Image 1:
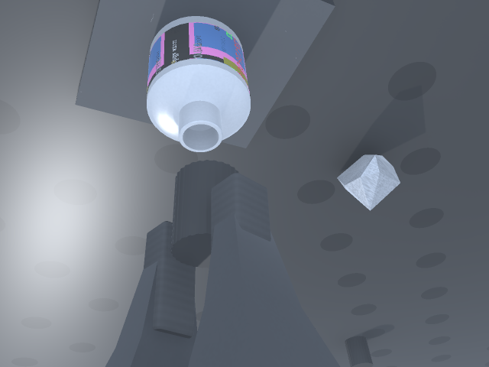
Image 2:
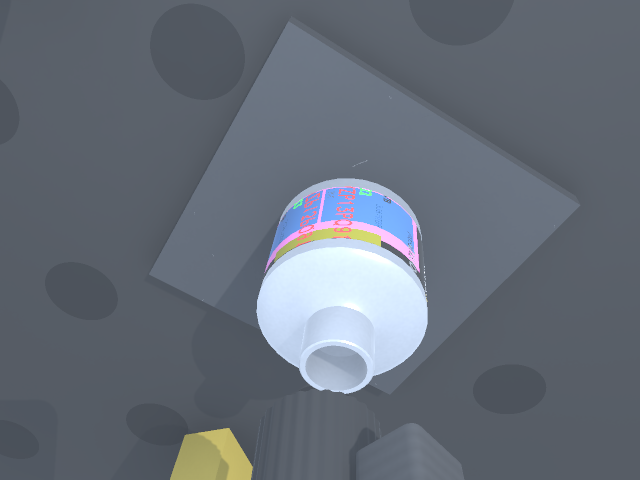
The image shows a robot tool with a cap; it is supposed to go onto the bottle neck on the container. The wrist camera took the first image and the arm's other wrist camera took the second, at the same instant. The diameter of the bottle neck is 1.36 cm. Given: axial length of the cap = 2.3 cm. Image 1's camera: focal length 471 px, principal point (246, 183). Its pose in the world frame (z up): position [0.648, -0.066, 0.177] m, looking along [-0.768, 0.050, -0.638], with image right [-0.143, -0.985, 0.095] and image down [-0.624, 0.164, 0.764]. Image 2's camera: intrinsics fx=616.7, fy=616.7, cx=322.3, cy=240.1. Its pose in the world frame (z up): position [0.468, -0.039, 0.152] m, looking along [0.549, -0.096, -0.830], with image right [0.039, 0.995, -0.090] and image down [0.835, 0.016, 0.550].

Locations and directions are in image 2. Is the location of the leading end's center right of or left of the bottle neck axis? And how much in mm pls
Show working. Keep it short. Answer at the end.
Leading end at (319, 434), bottle neck at (336, 368)
Gap along the axis ≈ 16.1 mm
Pushed straight on, it lands at (328, 360)
Its miss has a component of 8.6 px left
Scale that way ≈ 5.64 px/mm
Offset = 8.6 / 5.64 = 1.5 mm
=> 1.5 mm left

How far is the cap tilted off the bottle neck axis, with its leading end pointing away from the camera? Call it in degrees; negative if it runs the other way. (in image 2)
4

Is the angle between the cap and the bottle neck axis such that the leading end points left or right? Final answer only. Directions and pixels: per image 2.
Left

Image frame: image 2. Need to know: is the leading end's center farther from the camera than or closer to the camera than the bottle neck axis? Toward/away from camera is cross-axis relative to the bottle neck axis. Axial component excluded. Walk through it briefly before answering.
Image 2: leading end at (319, 434), bottle neck at (336, 368)
Image 1: leading end at (208, 180), bottle neck at (200, 137)
Let g be the gap along the axis, d the offset away from image 2's camera, and s the offset to the right in image 2
s ≈ -1.5 mm
In image 2 it looks 10.2 mm out along the axis: 0.71 g + 0.7 d + 0.01 s = 10.2
In image 1 it looks 12.4 mm out along the axis: 0.7 g - 0.71 d + 0.05 s = 12.4
Solving: g = 16.1 mm, d = -1.7 mm
=> Closer
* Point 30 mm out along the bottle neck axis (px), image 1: (204, 216)
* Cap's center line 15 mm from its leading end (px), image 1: (208, 225)
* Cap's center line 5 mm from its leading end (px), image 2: (318, 460)
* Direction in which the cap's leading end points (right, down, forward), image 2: [0.03, -0.50, 0.86]
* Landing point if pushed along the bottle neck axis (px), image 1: (206, 141)

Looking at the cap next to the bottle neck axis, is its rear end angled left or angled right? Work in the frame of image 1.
Left
